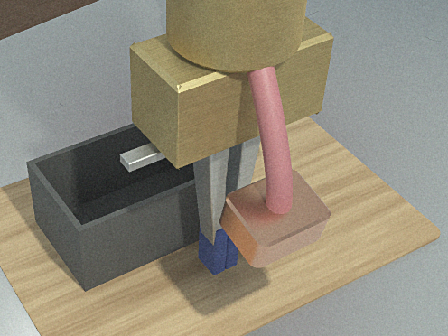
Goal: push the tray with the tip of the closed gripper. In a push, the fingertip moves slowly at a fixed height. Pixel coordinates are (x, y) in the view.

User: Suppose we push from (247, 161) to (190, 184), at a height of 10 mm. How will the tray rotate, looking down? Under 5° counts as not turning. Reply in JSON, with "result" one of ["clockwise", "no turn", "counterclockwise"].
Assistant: {"result": "no turn"}
